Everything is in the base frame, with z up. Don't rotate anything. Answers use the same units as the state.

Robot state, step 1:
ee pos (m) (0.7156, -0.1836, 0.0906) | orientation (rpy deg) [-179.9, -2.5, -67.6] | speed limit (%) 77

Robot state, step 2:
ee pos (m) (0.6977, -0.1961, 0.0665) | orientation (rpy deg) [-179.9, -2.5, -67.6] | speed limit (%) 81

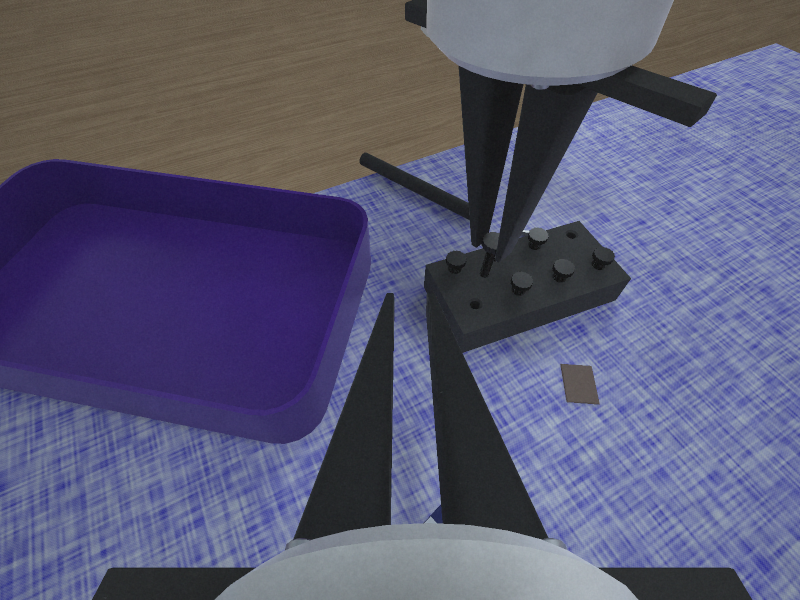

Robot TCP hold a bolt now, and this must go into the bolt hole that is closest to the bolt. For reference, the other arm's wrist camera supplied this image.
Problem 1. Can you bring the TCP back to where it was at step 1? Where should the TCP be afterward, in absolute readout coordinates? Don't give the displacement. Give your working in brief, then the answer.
Now at (0.6977, -0.1961, 0.0665)
Move by (0.0179, 0.0125, 0.0241)
x: 0.6977 + 0.0179 = 0.7156
y: -0.1961 + 0.0125 = -0.1836
z: 0.0665 + 0.0241 = 0.0906
Final answer: (0.7156, -0.1836, 0.0906)
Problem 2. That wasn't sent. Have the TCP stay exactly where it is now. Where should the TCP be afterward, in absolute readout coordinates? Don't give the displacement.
(0.6977, -0.1961, 0.0665)
